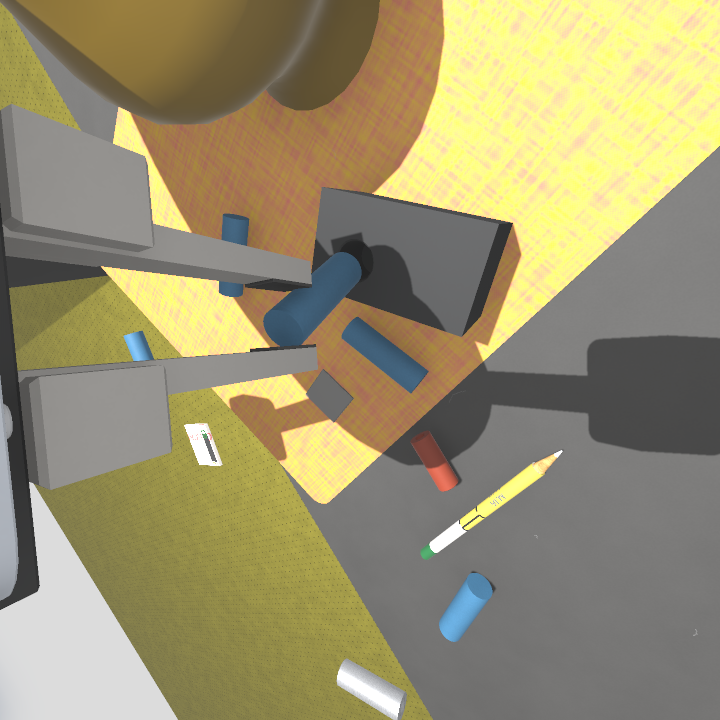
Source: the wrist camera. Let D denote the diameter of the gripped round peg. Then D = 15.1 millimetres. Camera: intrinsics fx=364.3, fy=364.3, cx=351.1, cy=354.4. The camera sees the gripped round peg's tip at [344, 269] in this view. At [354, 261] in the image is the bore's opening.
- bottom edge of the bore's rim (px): [358, 281]
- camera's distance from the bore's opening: 16.0 cm
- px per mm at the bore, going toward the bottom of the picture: 2.4
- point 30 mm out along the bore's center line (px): [313, 269]
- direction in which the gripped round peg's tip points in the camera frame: [0.41, -0.58, 0.71]
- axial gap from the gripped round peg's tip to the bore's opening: 5 mm
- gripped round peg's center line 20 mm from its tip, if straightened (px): [317, 275]
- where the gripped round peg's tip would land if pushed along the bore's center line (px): [350, 268]
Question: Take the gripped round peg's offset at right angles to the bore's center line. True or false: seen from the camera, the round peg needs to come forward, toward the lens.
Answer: True
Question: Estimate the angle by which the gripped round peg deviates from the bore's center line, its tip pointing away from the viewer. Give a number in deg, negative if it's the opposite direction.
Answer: 0
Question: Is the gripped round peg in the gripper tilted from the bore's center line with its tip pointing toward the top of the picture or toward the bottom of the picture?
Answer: up
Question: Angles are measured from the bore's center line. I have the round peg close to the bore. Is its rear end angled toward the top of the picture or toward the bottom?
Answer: Bottom
